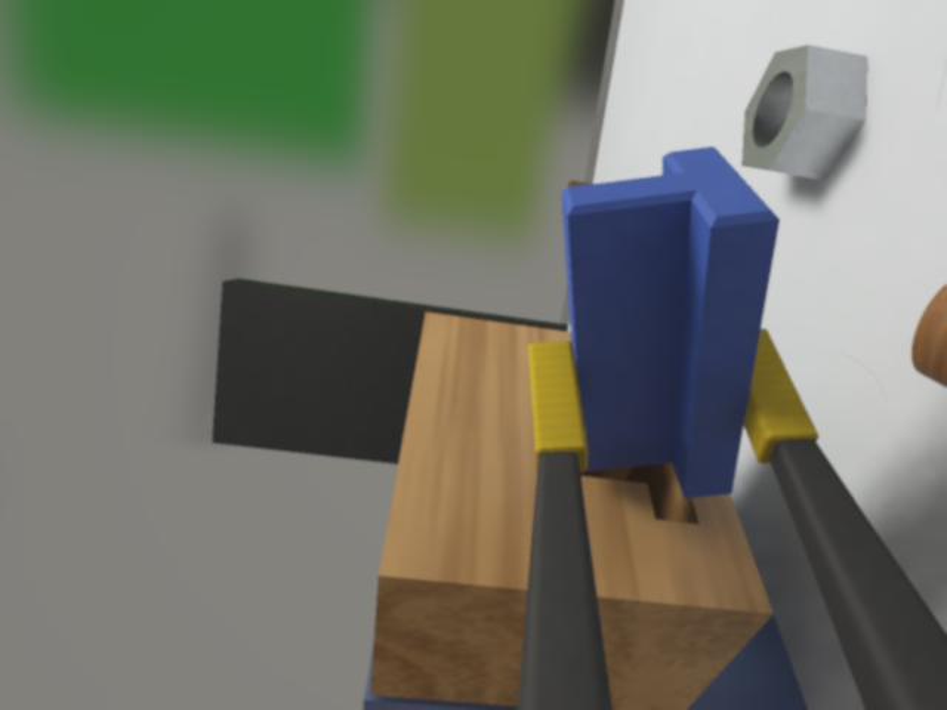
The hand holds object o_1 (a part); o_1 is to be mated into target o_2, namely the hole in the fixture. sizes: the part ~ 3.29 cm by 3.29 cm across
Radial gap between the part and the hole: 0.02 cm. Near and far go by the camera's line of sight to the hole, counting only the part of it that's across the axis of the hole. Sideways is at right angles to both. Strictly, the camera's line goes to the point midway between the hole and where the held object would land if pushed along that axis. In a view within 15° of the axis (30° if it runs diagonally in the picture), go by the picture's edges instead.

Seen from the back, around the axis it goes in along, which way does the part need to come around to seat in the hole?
Clockwise

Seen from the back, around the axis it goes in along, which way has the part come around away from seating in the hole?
Counterclockwise

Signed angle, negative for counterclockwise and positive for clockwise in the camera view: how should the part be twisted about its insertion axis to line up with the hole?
2°

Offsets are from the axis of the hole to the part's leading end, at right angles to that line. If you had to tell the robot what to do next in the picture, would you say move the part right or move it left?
I'd say move it left.

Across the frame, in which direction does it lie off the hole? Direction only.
right

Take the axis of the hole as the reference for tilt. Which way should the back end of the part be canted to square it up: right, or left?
It should be canted right.
